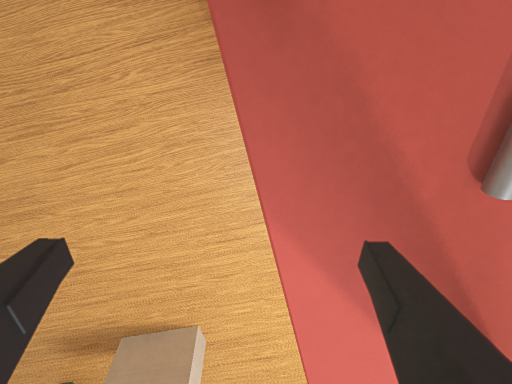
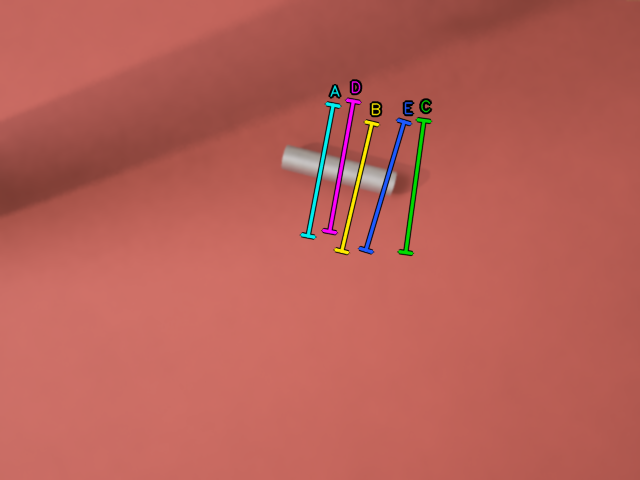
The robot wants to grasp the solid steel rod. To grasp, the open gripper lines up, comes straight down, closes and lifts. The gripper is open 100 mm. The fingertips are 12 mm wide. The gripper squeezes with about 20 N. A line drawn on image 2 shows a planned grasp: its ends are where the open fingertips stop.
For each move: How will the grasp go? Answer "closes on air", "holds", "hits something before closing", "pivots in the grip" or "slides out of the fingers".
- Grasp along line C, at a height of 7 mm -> closes on air
